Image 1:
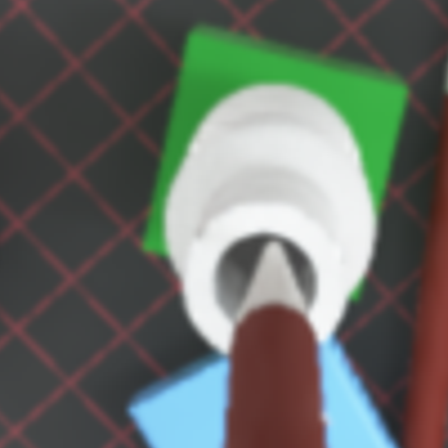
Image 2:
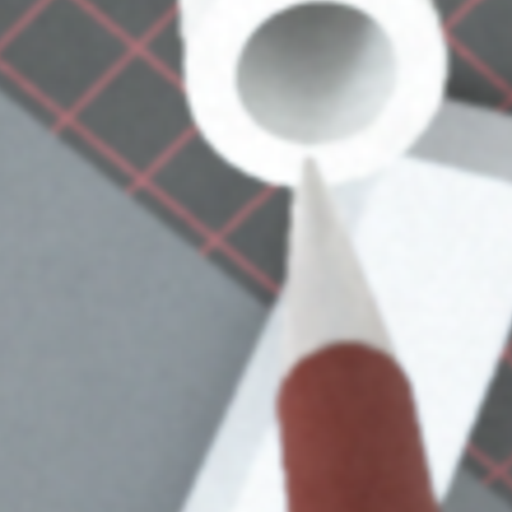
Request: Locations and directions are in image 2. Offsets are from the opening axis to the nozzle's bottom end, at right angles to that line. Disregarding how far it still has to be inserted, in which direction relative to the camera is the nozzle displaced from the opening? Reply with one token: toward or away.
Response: away
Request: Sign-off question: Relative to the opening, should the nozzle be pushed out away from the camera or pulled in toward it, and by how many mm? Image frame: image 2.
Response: In toward the camera, 5.1 mm
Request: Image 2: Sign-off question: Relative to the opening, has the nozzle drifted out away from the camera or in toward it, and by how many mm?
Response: Out away from the camera, 5.1 mm
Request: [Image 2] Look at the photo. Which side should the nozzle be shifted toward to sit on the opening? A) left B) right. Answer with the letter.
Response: B
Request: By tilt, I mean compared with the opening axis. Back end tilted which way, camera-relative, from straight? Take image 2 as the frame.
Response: Toward the camera.
